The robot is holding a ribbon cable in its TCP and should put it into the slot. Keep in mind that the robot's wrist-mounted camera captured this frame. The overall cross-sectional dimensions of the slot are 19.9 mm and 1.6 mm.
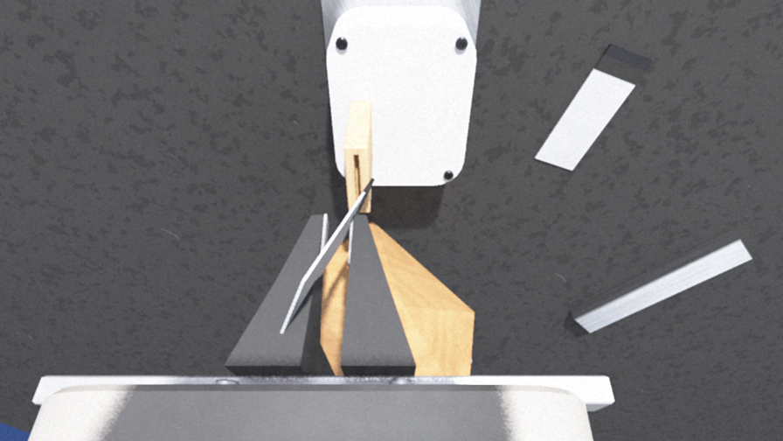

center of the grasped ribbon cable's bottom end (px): (362, 203)
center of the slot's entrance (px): (357, 182)
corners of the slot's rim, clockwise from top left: (353, 155), (358, 155), (361, 206), (356, 206)
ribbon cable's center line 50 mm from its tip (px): (296, 302)
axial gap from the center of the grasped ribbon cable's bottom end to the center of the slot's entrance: 4.4 mm
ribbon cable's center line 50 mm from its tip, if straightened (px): (351, 336)
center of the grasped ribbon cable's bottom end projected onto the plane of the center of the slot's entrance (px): (362, 194)
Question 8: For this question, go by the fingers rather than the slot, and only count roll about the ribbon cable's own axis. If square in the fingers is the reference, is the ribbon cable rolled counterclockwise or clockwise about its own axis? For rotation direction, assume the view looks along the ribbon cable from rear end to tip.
clockwise
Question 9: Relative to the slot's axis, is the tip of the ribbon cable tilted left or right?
right
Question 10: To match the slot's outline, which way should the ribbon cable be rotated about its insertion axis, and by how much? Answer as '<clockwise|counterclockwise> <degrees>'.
counterclockwise 22.4
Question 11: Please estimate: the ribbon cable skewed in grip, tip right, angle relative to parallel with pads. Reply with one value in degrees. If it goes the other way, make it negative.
+13.6
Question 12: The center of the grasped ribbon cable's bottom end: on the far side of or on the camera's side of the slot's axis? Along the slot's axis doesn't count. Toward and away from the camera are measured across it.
far side
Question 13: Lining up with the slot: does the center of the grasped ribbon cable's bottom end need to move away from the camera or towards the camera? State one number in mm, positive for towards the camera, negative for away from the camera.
+4.7
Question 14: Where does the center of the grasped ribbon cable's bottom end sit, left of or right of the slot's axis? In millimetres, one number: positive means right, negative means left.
+2.0
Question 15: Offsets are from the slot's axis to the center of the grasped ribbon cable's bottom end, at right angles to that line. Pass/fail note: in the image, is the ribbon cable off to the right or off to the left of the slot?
Off to the right
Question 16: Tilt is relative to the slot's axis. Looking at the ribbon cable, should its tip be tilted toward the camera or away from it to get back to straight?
toward
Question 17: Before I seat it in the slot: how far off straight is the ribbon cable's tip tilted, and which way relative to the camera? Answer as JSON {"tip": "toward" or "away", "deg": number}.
{"tip": "away", "deg": 9.6}
